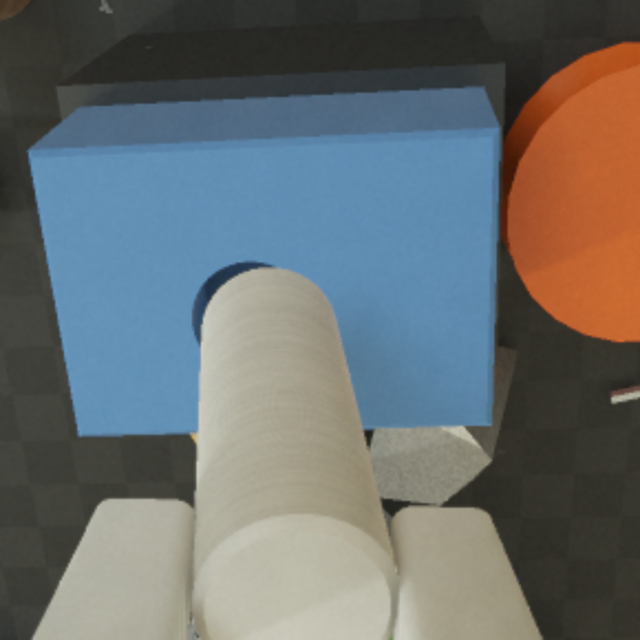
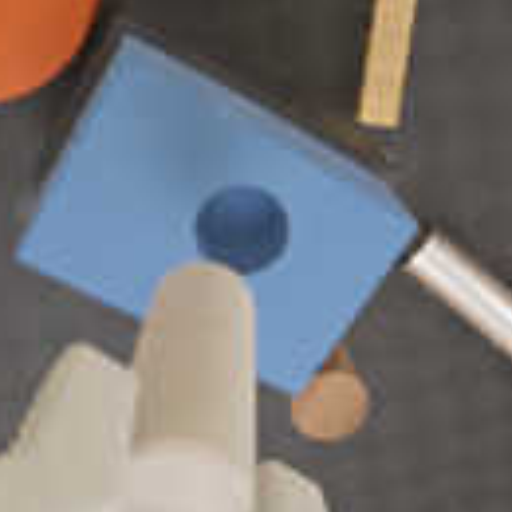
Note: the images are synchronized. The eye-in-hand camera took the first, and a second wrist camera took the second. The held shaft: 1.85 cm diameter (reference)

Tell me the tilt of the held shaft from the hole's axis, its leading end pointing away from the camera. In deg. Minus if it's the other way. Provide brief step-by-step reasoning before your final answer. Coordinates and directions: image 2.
If it were straight, the held shaft would be seen about 25° from end-on
It's seen about 20° from end-on
Its back end leans 25 - 20 = 5° towards the camera, so its leading end points away from the camera
Answer: 5
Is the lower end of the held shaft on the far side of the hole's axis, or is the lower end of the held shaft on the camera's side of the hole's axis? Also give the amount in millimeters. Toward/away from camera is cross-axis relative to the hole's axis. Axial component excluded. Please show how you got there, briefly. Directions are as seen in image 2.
Image 2: leading end at (202,308), hole at (241,231)
Image 1: leading end at (269,330), hole at (252,321)
Let g be the gap along the axis, d the offset away from image 2's camera, and s the offset to the right in image 2
s ≈ -10.4 mm
In image 2 it looks 11.7 mm out along the axis: 0.35 g + 0.94 d + 0.08 s = 11.7
In image 1 it looks 0.5 mm out along the axis: 0.36 g - 0.45 d + 0.81 s = 0.5
Solving: g = 28.3 mm, d = 2.8 mm
Answer: 2.8 mm to the far side
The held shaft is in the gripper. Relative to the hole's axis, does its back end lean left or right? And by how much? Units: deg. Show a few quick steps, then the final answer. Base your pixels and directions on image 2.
Leading end at (202,308)
50 mm back along its center line: (182,442)
If it were straight, that would be at (221,466)
The difference has a component of 32.8 px left
At about 7.62 px/mm, that's 32.8 / 7.62 = 4.3 mm
Its back end leans asin(4.3 / 50) = 5° that way, so its leading end points right
Answer: 5° left
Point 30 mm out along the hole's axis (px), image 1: (231,397)
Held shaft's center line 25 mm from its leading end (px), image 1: (277,407)
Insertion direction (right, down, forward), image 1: [0.06, -0.51, 0.86]
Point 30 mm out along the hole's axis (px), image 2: (257,287)
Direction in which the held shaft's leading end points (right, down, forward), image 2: [0.06, -0.47, 0.88]
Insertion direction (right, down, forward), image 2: [-0.05, -0.54, 0.84]
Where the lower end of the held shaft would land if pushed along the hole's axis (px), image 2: (195,253)
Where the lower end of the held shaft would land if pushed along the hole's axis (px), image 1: (285,266)
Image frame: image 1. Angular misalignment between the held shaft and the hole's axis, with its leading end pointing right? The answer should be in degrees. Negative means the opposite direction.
-7
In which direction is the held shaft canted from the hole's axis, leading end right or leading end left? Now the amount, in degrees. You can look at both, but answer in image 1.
7° left
